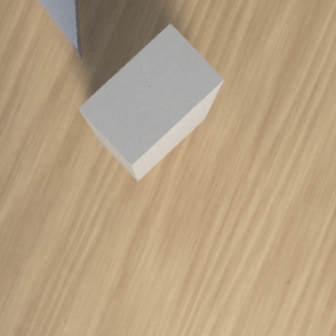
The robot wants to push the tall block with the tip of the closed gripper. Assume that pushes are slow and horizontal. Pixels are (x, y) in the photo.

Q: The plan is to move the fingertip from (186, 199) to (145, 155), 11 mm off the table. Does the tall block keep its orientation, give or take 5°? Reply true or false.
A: false
